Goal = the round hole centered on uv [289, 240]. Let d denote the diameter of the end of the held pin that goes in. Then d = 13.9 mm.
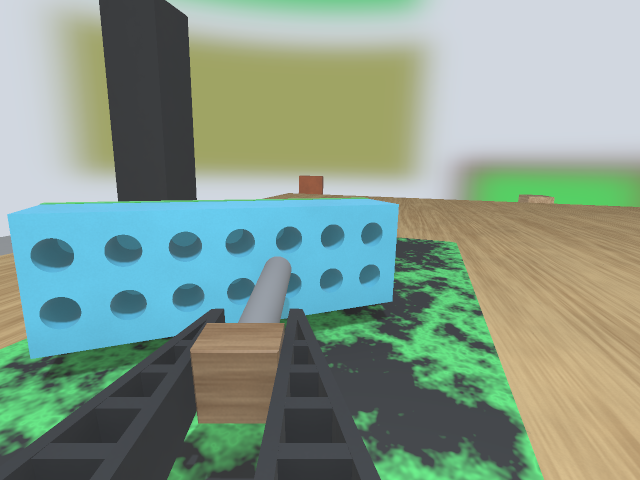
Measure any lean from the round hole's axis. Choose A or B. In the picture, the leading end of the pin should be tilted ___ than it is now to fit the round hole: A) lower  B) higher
A

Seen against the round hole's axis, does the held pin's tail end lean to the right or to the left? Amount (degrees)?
23 degrees left

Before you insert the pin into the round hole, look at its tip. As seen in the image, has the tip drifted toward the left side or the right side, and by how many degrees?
The right side, 23 degrees

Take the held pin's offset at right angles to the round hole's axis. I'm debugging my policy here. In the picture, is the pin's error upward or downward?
Downward

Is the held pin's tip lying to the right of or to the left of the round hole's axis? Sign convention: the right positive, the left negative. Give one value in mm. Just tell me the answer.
-8.9

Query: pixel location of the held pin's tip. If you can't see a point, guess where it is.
(277, 269)

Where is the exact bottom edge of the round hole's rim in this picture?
(289, 253)

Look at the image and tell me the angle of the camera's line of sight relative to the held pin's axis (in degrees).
22

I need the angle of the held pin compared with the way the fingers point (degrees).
0

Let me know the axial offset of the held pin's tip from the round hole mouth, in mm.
8.3

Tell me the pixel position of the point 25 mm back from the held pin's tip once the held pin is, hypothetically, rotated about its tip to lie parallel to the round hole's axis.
(293, 285)

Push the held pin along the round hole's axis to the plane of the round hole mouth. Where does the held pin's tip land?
(273, 264)

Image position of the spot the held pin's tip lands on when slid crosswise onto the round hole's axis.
(294, 243)
